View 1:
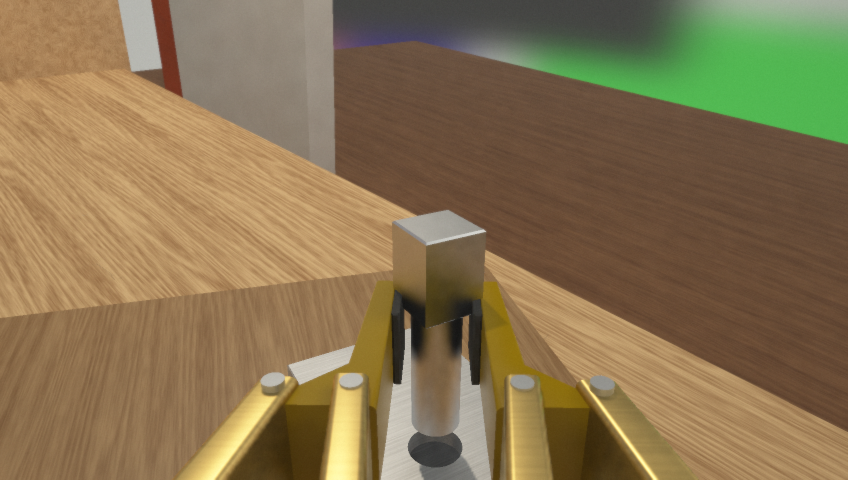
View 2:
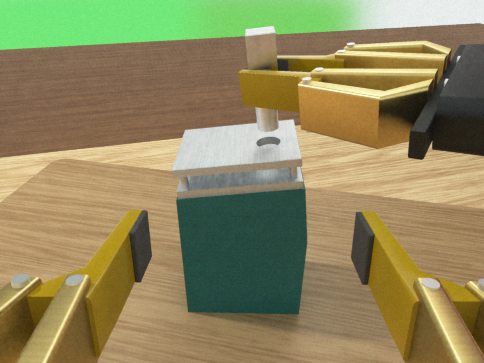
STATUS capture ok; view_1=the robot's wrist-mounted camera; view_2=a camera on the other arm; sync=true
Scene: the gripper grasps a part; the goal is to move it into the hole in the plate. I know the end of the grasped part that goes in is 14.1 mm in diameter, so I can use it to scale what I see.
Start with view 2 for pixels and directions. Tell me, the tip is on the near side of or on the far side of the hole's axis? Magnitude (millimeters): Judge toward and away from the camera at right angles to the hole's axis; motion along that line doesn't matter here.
0 mm
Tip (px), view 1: (435, 419)
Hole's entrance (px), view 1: (435, 446)
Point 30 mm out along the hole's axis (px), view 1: (436, 364)
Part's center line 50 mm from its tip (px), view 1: (437, 266)
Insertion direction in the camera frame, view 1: [0.00, 0.92, 0.39]
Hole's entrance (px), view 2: (268, 142)
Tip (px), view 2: (268, 127)
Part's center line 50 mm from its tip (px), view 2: (261, 50)
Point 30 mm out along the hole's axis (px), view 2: (264, 100)
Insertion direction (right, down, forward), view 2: [0.12, 0.84, 0.53]
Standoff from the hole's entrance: 11 mm
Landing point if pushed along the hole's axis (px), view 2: (269, 142)
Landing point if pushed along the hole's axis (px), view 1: (434, 448)
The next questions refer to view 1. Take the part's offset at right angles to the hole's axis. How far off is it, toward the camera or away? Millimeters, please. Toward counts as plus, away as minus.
+1 mm
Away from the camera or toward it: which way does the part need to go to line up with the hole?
away
